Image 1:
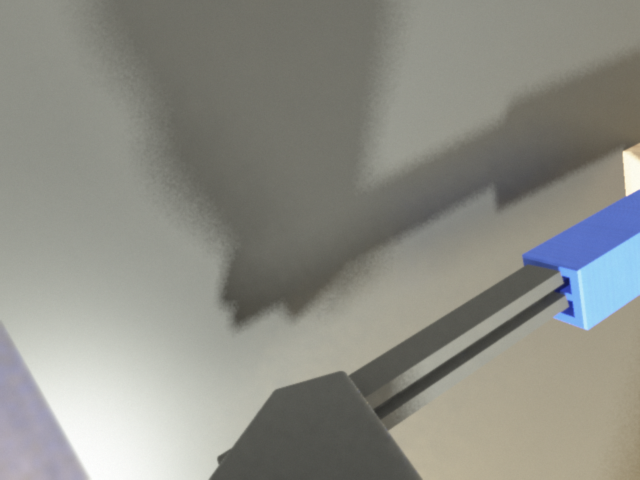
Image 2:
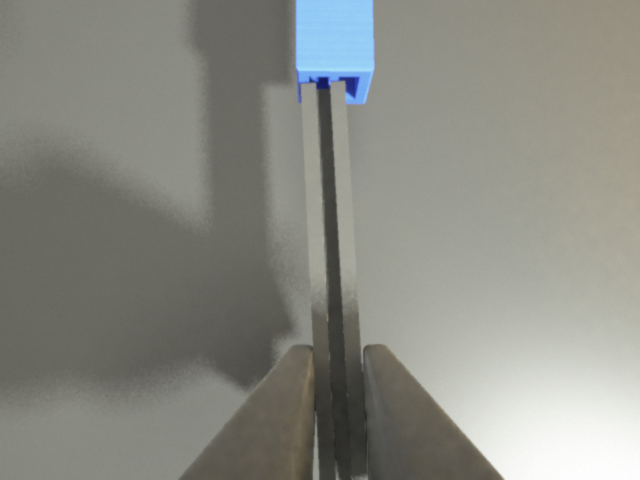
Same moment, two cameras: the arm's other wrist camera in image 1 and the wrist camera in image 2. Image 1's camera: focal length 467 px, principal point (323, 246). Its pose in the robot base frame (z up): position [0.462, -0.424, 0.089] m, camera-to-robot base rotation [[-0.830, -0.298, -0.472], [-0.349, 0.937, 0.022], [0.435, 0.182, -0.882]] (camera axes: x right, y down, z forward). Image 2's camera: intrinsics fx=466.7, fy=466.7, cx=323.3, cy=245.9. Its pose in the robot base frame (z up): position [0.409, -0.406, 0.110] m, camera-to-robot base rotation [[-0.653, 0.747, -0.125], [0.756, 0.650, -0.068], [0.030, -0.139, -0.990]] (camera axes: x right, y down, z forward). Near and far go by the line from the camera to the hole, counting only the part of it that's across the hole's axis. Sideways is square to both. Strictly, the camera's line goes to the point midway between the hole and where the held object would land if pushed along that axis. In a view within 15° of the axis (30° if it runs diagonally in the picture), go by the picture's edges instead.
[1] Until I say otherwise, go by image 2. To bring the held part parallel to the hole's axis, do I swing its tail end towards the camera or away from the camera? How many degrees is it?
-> 1° towards
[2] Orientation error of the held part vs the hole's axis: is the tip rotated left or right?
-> Left
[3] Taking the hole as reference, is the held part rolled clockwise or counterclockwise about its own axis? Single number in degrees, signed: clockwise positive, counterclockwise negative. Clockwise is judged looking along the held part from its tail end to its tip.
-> -3
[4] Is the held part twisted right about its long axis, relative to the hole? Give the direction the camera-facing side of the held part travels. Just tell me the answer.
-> No
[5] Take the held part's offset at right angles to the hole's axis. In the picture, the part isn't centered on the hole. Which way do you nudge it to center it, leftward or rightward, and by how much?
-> Rightward, 1.9 mm
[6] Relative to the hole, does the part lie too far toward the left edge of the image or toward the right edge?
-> It lies too far toward the left edge.
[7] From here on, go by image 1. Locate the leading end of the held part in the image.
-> (548, 284)
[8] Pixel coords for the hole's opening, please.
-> (552, 291)
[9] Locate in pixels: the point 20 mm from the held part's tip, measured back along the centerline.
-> (476, 331)
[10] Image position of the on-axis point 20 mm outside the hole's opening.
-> (480, 335)
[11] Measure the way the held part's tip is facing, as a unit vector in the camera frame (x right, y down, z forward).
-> [0.85, -0.43, 0.31]
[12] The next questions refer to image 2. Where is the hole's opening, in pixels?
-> (333, 88)
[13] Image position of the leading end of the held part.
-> (323, 91)
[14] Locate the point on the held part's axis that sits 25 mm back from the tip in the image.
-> (330, 219)
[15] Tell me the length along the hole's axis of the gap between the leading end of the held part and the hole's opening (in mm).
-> 0.4
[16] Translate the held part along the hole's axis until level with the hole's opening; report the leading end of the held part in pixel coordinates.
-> (323, 89)
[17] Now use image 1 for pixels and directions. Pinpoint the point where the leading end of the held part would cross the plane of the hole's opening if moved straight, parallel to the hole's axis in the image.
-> (549, 283)
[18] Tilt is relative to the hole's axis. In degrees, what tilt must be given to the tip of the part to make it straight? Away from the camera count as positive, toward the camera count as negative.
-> +2°
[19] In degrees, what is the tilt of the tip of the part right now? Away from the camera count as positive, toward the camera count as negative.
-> -2°
